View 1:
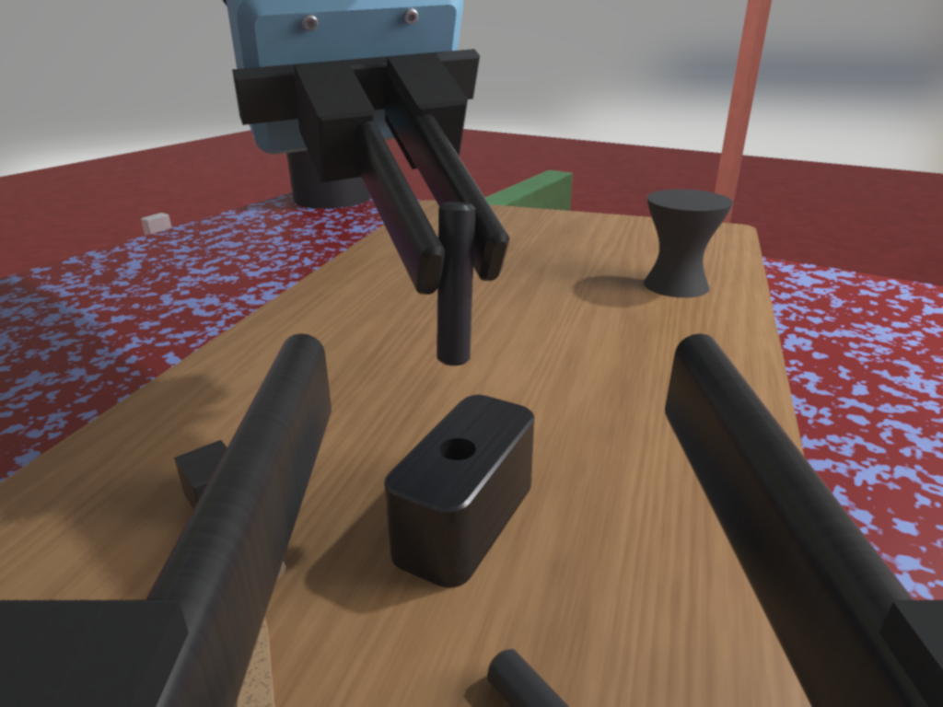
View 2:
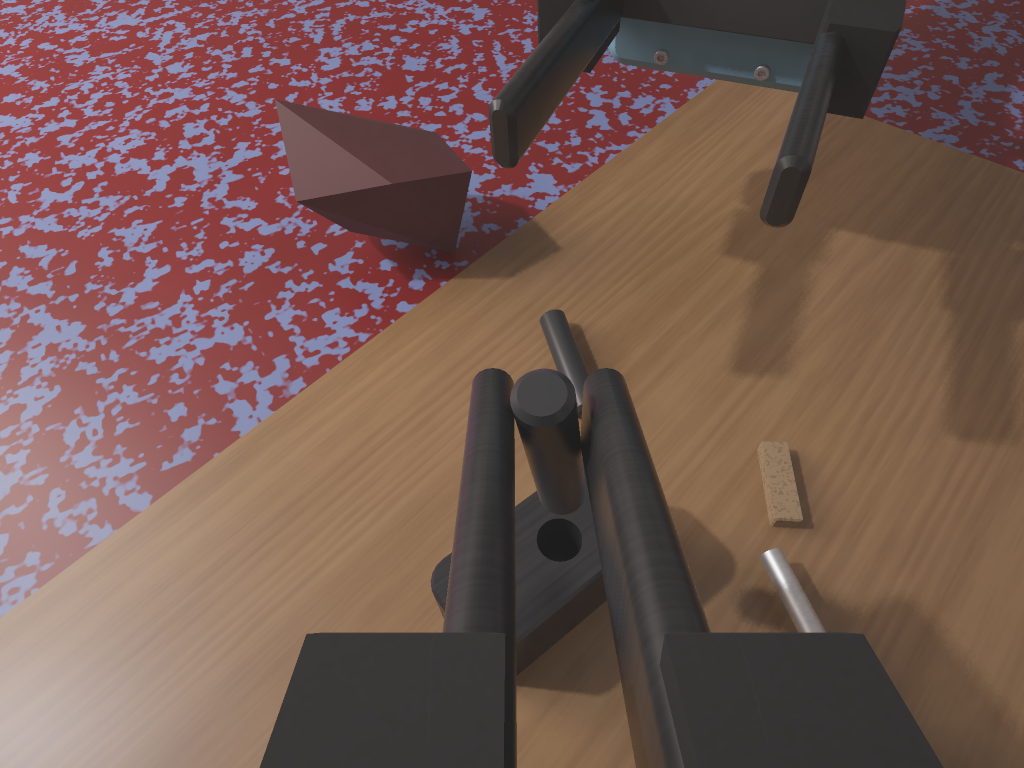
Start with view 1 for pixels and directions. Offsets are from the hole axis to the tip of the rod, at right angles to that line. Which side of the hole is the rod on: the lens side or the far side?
the far side
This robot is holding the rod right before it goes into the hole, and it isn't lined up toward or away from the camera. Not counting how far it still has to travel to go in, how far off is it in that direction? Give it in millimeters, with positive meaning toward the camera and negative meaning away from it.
-2.2 mm
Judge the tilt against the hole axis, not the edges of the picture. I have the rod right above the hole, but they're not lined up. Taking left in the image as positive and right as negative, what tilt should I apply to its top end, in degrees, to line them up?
2°
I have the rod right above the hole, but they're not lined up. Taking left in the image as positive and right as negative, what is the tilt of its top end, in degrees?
-2°
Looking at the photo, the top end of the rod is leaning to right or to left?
right
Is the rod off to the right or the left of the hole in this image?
The left
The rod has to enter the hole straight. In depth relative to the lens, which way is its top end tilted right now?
Away from the lens
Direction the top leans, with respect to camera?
Away from the camera.
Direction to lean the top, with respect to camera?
Toward the camera.
